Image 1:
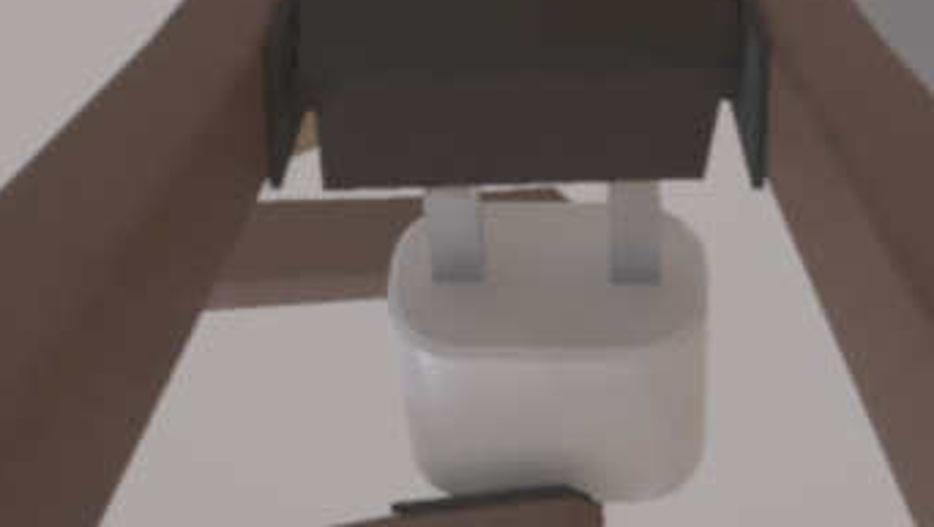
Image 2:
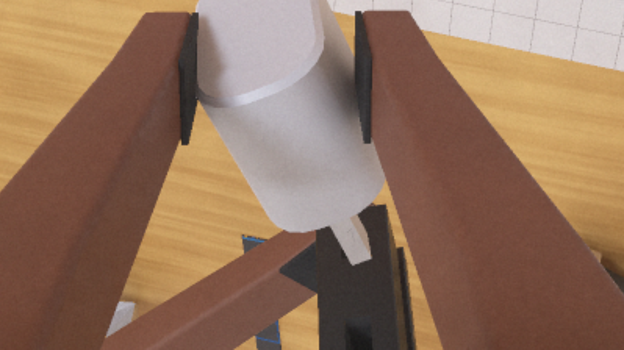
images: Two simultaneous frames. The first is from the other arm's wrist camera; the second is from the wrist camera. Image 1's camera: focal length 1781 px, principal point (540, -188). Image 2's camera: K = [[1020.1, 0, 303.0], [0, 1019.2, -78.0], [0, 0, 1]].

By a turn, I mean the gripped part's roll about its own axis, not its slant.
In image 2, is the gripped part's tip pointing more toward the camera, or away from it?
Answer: Away
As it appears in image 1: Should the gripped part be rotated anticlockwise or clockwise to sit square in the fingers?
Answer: Anticlockwise
